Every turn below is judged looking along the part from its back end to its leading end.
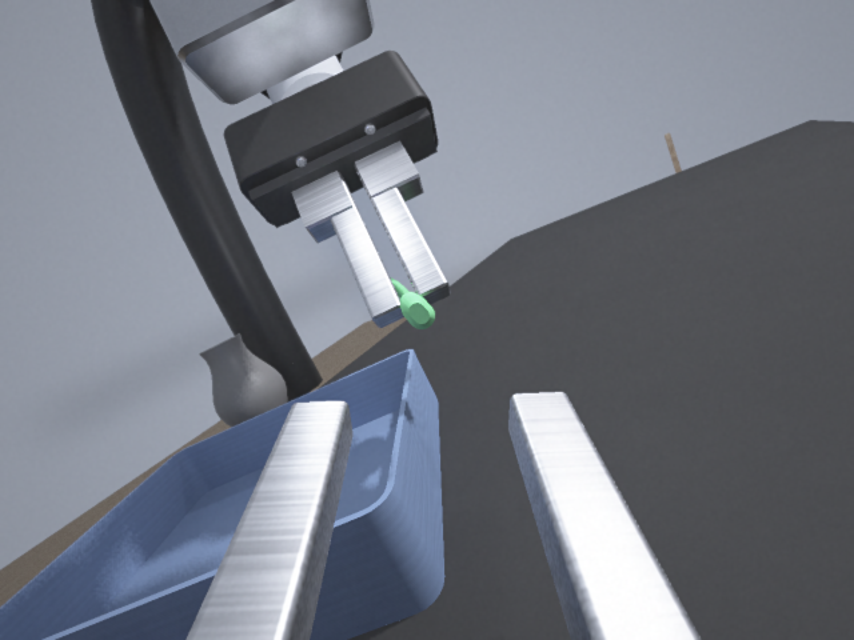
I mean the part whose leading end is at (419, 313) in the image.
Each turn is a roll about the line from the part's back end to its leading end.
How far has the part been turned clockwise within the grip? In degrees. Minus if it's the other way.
+17
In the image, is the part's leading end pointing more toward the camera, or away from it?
Toward
